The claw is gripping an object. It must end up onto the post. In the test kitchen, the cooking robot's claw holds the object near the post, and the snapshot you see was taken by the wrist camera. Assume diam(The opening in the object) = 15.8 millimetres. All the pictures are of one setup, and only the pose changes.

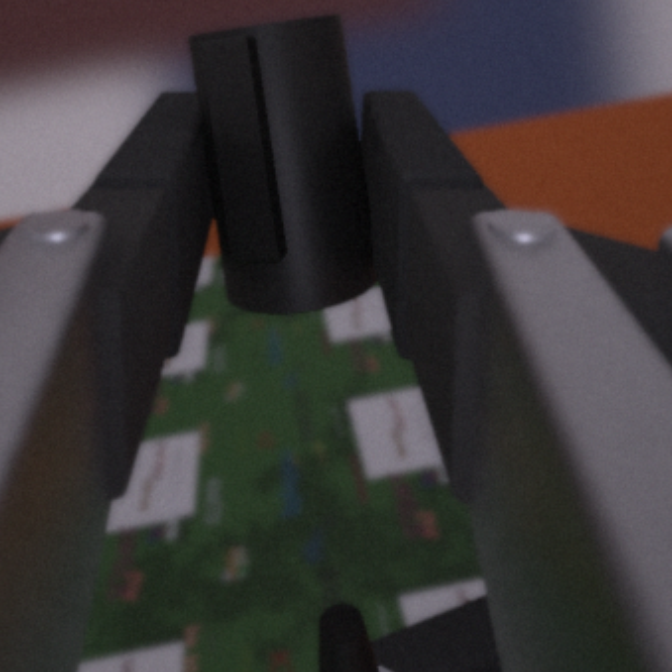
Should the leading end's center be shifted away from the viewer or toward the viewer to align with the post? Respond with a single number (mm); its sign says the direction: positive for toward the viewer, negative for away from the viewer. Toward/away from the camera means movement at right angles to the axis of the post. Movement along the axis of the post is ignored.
26
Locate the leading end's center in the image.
(302, 284)
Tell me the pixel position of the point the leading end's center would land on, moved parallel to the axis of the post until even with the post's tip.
(326, 447)

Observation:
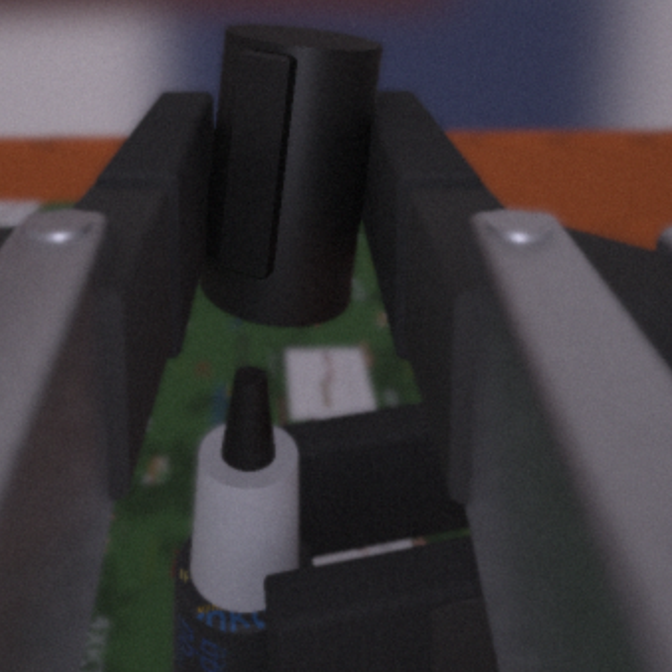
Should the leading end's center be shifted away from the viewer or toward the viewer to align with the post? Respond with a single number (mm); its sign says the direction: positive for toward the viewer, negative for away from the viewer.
1
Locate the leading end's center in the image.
(274, 289)
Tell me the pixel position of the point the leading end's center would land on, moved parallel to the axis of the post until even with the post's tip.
(271, 371)

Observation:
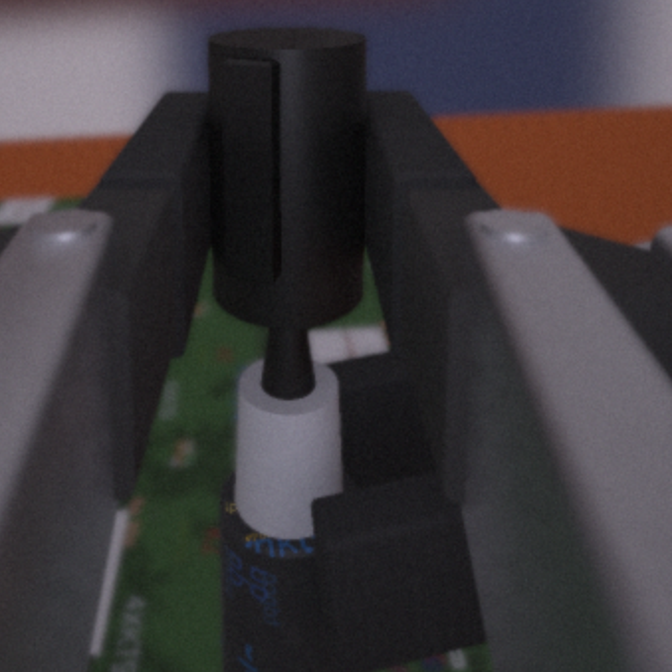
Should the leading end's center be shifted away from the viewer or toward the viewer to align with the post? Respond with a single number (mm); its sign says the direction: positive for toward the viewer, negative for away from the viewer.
0
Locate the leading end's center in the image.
(287, 290)
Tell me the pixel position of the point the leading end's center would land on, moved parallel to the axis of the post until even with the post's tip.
(287, 304)

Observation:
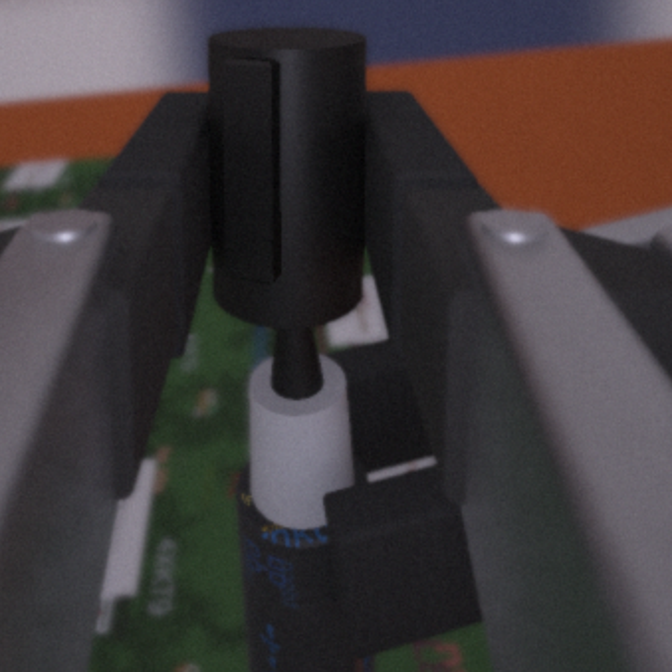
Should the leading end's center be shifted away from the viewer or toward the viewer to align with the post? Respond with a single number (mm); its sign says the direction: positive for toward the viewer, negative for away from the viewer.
-2
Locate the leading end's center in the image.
(287, 290)
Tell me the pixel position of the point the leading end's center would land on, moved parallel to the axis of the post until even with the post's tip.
(289, 316)

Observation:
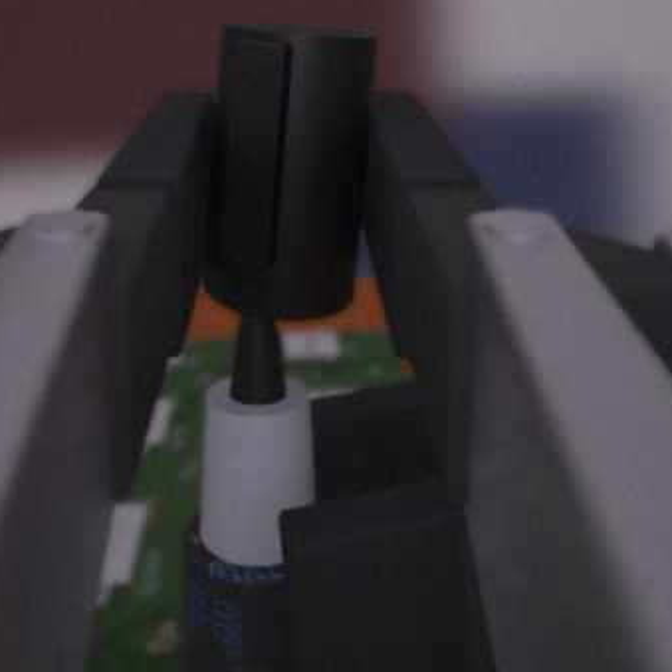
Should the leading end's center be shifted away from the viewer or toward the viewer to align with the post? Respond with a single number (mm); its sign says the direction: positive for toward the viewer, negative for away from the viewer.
0
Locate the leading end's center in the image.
(277, 287)
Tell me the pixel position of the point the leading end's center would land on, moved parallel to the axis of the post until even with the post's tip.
(278, 304)

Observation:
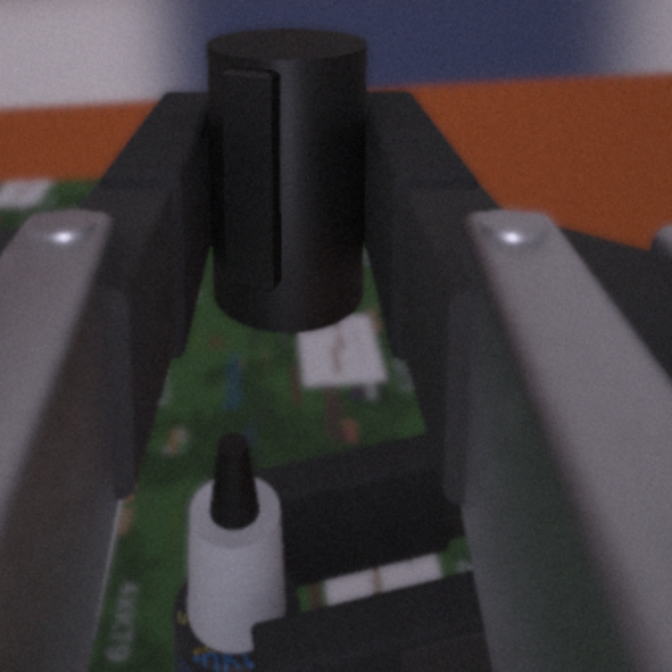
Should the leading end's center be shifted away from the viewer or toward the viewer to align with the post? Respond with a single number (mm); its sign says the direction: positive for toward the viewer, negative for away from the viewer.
-4
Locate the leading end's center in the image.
(287, 291)
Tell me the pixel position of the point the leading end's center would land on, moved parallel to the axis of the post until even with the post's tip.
(288, 460)

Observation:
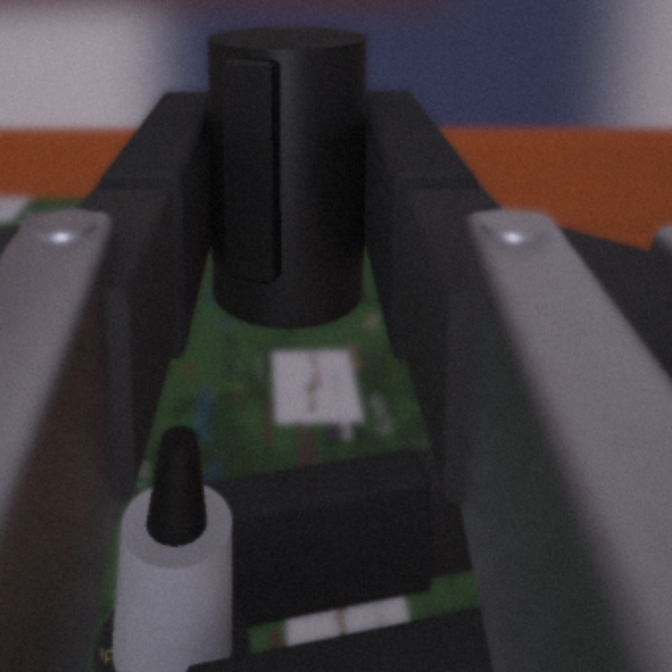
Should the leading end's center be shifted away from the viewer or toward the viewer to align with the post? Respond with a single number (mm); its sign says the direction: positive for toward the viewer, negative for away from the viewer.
11
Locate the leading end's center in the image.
(287, 290)
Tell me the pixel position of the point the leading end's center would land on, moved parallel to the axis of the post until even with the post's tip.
(282, 385)

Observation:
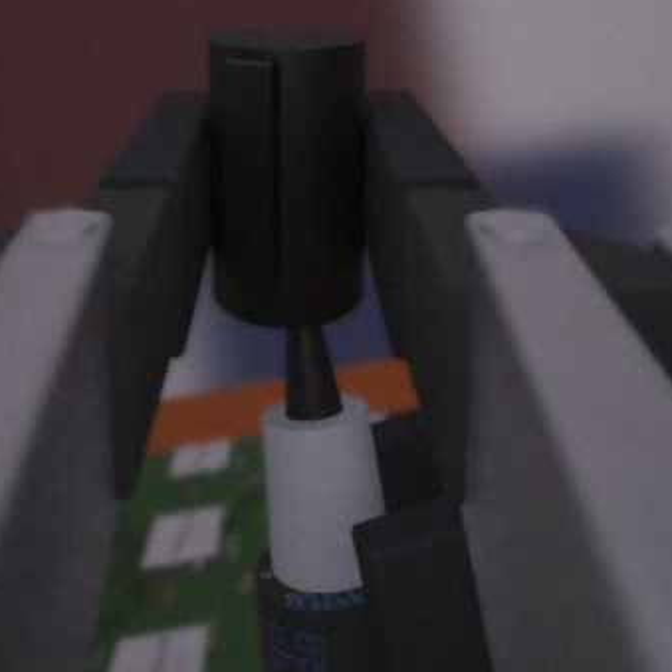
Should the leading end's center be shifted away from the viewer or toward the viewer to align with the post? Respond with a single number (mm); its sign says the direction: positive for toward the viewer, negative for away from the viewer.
2
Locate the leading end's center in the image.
(287, 290)
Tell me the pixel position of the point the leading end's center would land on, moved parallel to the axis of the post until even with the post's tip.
(291, 316)
